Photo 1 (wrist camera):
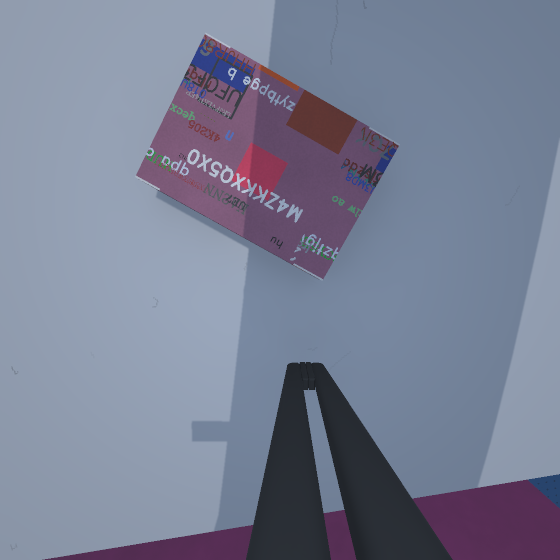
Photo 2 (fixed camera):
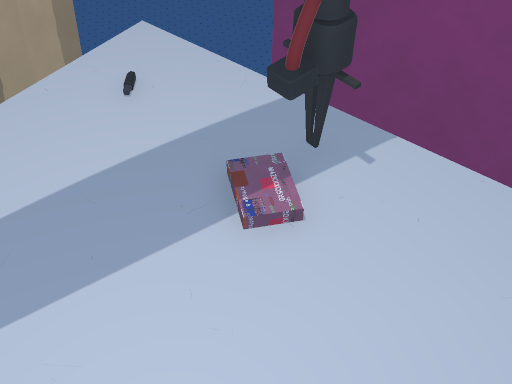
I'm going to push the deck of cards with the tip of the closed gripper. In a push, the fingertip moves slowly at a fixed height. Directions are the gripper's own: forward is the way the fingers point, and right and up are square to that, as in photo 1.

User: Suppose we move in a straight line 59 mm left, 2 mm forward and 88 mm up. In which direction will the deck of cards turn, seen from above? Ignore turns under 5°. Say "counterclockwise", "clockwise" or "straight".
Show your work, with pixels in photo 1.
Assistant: The push goes from [305, 366] to [169, 169].
In photo 1, it goes mostly up.
The center of mass is at [267, 169].
The push's line passes left of the center of mass.
Pushing up, left of the center of mass, turns it clockwise.
Answer: clockwise

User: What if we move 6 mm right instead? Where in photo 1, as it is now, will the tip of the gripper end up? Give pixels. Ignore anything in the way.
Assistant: [317, 366]

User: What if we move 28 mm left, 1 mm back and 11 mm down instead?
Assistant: [244, 389]
